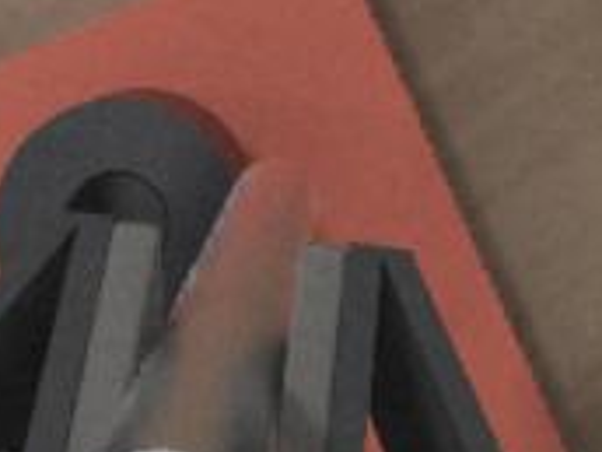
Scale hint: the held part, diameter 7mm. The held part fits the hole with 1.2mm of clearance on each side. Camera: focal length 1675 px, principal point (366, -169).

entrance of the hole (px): (116, 225)
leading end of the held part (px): (275, 200)
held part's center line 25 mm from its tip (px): (254, 262)
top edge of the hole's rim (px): (116, 175)
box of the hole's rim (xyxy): [67, 175, 165, 275]
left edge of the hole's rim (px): (67, 225)
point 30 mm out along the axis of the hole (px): (41, 287)
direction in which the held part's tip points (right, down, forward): [0.00, 0.06, 1.00]
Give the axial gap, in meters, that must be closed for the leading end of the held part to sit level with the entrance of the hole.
Hard to tell from nearly end-on: about 0.0080 to 0.0260 m. A side view would settle it.
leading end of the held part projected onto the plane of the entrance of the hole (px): (298, 165)
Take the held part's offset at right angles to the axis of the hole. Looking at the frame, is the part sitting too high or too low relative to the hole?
Too high
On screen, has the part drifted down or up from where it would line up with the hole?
Up
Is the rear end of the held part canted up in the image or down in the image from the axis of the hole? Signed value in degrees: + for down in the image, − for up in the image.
+1
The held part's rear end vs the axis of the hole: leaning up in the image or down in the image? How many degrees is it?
down, 1 degree
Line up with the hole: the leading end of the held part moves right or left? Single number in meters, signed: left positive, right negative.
+0.0174
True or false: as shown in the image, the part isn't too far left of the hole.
True
